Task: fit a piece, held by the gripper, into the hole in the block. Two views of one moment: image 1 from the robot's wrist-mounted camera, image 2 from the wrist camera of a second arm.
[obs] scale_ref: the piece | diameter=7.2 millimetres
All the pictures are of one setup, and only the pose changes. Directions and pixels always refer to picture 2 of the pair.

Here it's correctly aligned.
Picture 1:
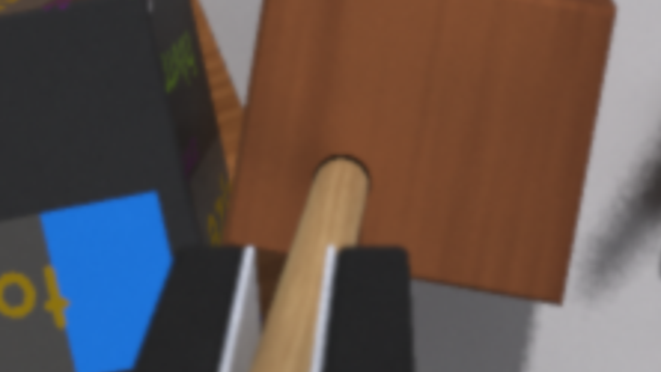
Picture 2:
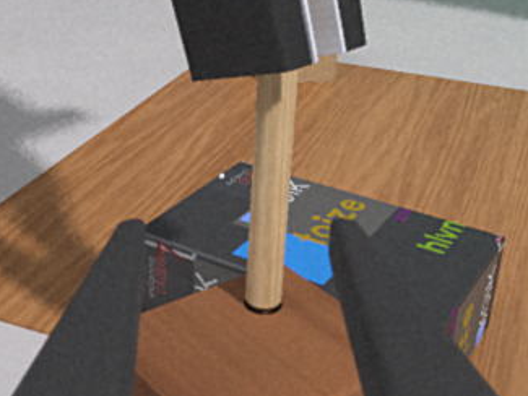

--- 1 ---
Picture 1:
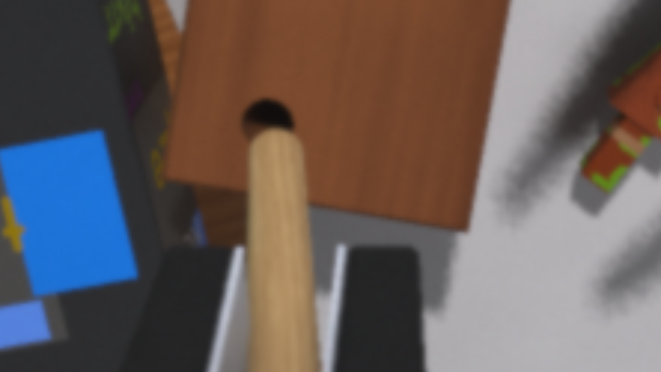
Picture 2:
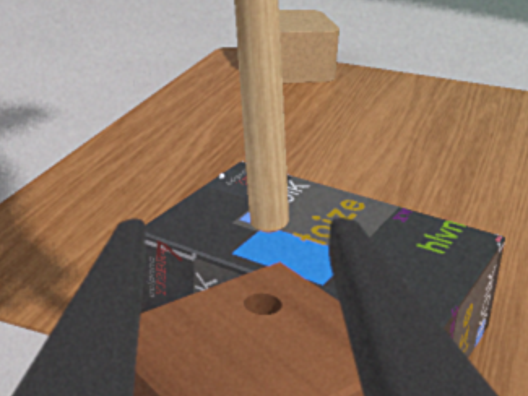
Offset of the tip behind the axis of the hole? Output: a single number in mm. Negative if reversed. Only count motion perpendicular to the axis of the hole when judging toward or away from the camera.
-5
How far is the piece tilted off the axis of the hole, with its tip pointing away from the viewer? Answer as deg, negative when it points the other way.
+6
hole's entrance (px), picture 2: (262, 303)
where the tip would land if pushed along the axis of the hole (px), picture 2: (263, 319)
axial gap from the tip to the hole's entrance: 21 mm

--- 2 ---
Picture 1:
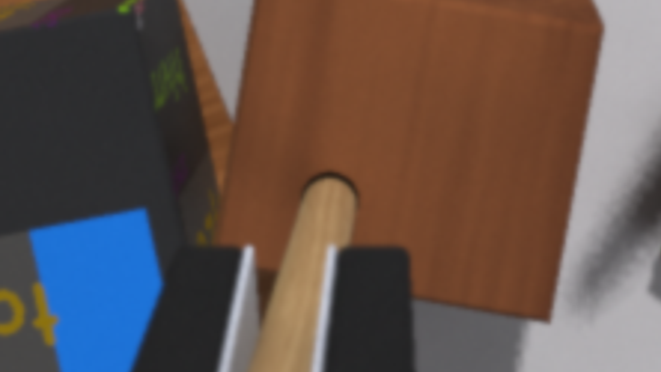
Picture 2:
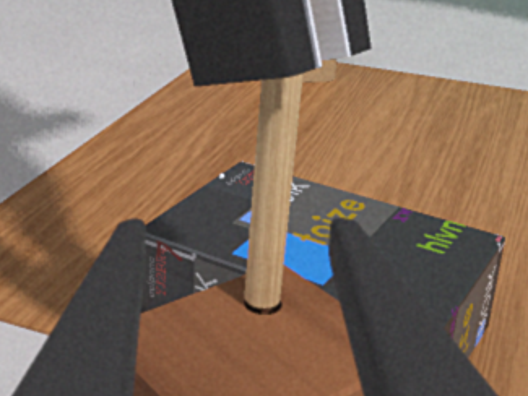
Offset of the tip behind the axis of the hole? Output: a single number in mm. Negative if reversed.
0
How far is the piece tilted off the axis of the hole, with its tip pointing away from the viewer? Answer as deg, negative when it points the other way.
+3
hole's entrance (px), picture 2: (262, 303)
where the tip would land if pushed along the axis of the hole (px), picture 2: (261, 303)
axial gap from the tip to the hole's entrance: 0 mm
